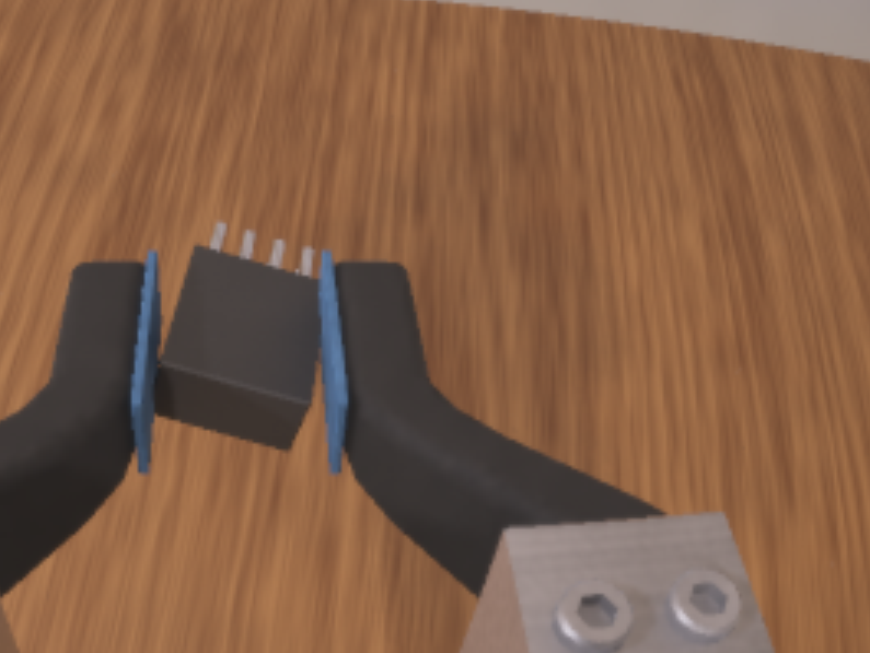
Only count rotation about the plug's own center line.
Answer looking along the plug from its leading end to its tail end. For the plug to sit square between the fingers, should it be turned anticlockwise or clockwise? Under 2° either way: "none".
Clockwise
